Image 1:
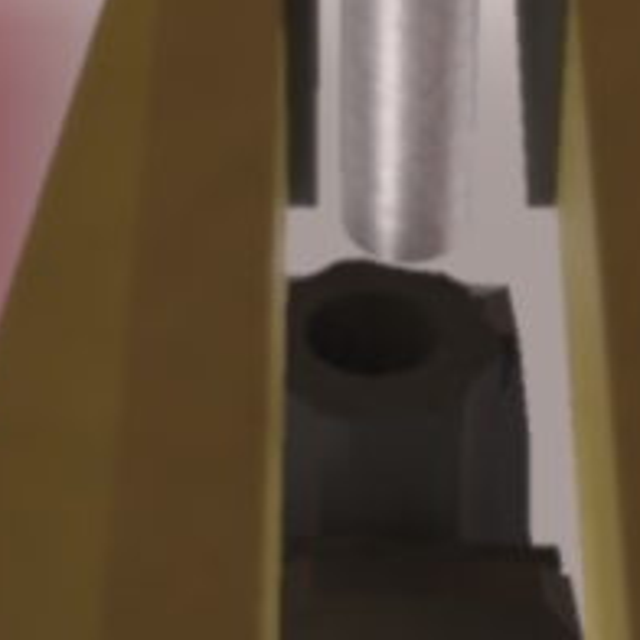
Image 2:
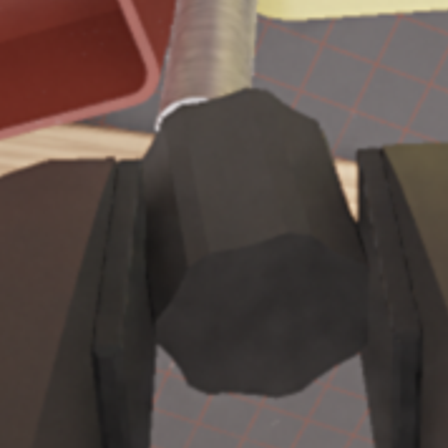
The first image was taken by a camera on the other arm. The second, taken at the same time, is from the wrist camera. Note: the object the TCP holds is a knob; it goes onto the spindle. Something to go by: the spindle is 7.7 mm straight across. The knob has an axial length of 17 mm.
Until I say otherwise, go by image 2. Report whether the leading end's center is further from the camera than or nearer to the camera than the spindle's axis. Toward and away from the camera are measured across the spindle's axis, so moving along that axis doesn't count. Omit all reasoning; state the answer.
Nearer
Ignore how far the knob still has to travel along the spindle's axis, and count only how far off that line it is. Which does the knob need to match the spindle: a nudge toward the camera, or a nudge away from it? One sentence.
It needs a nudge away from the camera.
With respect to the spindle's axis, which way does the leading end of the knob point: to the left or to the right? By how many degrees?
11° left
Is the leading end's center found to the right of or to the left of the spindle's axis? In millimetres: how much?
3 mm right
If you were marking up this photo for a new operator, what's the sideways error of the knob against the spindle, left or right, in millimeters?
Right, 3 mm
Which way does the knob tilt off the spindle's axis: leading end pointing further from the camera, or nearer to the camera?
Further
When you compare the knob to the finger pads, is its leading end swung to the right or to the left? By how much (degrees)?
8° left
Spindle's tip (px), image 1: (406, 213)
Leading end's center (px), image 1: (372, 333)
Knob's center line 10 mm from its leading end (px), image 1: (369, 467)
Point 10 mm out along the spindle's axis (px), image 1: (405, 327)
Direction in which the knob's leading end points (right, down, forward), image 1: [0.02, -0.90, -0.43]
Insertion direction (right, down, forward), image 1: [0.00, -0.79, -0.61]
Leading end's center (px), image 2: (231, 166)
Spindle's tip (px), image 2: (201, 134)
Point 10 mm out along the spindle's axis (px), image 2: (192, 217)
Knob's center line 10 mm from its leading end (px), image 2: (252, 252)
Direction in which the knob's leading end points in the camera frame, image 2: [-0.17, -0.54, 0.82]
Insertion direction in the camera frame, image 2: [0.03, -0.59, 0.81]
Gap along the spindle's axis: 7 mm
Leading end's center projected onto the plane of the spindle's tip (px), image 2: (236, 112)
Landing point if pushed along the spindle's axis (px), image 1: (372, 255)
